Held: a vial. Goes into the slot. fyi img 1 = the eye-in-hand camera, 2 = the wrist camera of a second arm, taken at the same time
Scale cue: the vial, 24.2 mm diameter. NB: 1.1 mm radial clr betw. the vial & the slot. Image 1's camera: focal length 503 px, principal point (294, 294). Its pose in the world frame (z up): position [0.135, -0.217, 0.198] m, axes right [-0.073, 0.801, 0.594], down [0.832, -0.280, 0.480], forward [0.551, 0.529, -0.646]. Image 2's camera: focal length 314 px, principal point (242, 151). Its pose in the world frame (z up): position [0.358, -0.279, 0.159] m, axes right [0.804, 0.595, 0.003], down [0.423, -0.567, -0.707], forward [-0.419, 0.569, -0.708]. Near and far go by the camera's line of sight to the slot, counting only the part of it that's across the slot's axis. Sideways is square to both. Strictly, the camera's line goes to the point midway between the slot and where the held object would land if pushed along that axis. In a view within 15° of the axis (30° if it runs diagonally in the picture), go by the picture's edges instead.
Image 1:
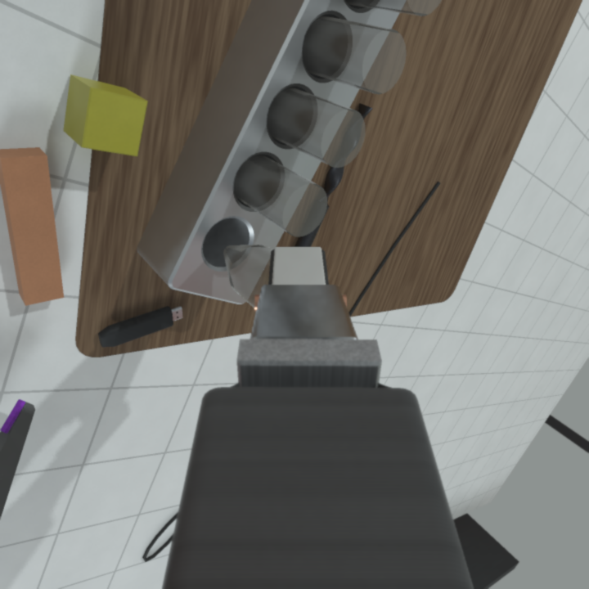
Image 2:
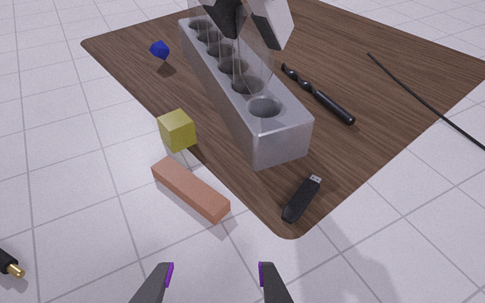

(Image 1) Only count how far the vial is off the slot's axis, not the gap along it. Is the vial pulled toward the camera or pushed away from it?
pulled
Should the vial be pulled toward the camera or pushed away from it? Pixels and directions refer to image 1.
pushed
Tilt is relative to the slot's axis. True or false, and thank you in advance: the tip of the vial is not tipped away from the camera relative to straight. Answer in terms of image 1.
False
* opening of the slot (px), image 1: (228, 244)
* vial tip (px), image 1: (229, 251)
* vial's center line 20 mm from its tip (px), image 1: (251, 269)
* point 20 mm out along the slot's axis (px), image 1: (250, 262)
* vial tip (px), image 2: (257, 97)
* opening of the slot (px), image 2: (264, 106)
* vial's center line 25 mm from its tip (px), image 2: (256, 67)
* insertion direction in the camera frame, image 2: [0.00, 0.71, 0.71]
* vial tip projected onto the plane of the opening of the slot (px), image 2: (256, 108)
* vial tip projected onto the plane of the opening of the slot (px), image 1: (217, 241)
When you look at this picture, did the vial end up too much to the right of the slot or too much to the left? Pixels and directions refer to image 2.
left
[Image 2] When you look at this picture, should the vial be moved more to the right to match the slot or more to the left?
right
